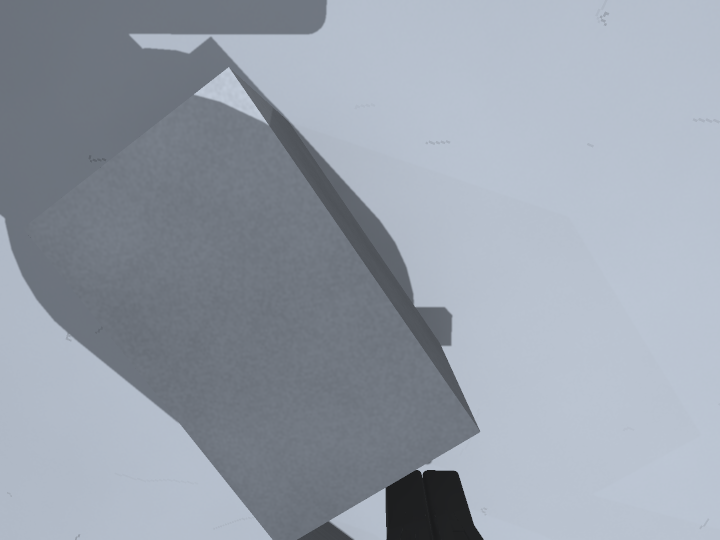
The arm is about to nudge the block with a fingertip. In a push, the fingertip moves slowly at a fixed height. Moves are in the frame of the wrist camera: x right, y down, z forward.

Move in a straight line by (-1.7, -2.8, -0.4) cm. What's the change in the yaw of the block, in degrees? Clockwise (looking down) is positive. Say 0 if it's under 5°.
0
